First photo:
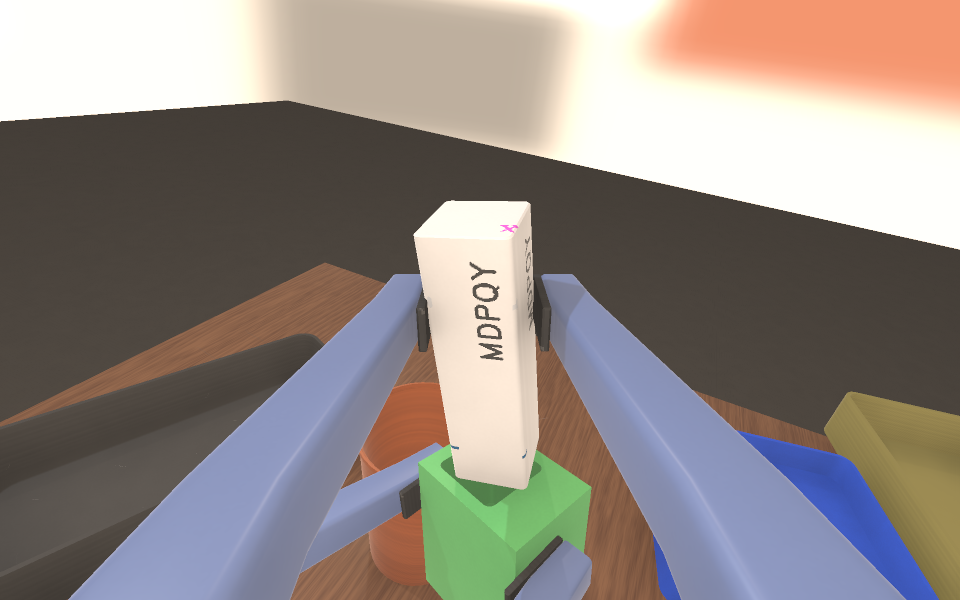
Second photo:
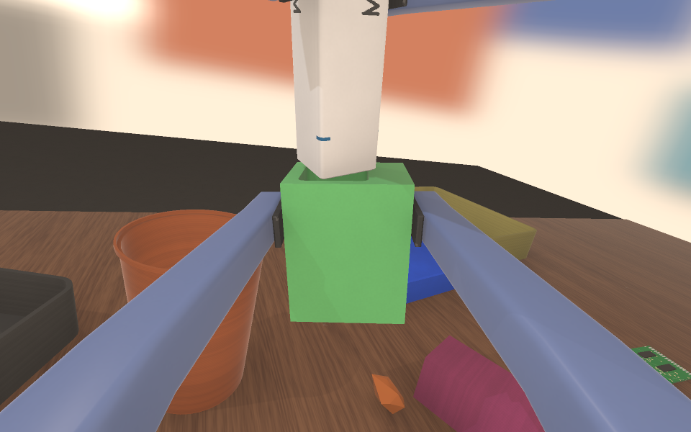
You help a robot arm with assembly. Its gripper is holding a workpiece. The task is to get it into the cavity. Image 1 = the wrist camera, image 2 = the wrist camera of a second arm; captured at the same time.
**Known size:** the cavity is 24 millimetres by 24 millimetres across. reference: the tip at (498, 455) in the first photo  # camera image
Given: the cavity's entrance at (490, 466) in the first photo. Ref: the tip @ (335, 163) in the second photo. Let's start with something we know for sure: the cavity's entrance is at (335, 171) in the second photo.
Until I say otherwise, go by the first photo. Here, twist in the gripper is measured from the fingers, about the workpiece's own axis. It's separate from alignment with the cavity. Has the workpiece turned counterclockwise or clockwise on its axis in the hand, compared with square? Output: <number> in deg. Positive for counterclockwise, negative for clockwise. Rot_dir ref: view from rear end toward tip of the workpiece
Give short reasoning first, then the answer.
Across its tip, its midline runs from (466, 449) to (532, 460)
Square in the fingers, that would run from (464, 457) to (532, 453)
So it's rolled about 16° clockwise
Answer: -16
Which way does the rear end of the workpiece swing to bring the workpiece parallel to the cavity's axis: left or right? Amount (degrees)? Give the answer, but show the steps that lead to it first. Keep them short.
Tip at (498, 455)
50 mm back along its center line: (485, 325)
If it were straight, that would be at (501, 313)
The difference has a component of 15.2 px left
At about 3.69 px/mm, that's 15.2 / 3.69 = 4.1 mm
Its rear end leans asin(4.1 / 50) = 5° that way, so its tip points right
Answer: 5 degrees right
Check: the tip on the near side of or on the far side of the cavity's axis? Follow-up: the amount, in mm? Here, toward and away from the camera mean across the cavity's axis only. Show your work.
The first photo: tip at (498, 455), cavity at (490, 466)
The second photo: tip at (335, 163), cavity at (335, 171)
Let g be the gap along the axis, d the offset away from the first photo's camera, and s the offset to the right in the first photo
s ≈ 2.5 mm
In the first photo it looks 3.4 mm out along the axis: 0.73 g + 0.68 d - 0.01 s = 3.4
In the second photo it looks 3.0 mm out along the axis: 0.97 g + 0.18 d + 0.16 s = 3.0
Solving: g = 2.2 mm, d = 2.7 mm
Answer: 2.7 mm to the far side
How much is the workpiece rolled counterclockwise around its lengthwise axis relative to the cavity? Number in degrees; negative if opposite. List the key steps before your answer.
Across its tip, its midline runs from (466, 449) to (532, 460)
Matched to the cavity, that would run from (476, 437) to (523, 474)
So it's rolled about 31° counterclockwise
Answer: 31
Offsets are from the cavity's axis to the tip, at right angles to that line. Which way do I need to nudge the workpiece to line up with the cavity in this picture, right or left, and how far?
Left, 2.5 mm
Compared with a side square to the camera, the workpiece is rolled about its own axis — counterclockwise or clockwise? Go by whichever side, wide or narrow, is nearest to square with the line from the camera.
Clockwise
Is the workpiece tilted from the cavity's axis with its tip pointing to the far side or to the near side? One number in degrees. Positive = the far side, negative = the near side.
8
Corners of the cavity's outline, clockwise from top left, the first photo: (437, 464), (492, 431), (544, 468), (489, 509)
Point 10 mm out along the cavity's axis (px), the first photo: (491, 441)
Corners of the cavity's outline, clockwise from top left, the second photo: (307, 164), (367, 164), (368, 181), (297, 180)
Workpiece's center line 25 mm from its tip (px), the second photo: (336, 94)
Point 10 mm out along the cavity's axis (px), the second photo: (334, 144)
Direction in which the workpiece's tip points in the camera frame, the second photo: [-0.03, 0.86, 0.50]
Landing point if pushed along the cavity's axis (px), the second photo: (335, 169)
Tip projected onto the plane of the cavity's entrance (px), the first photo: (498, 460)
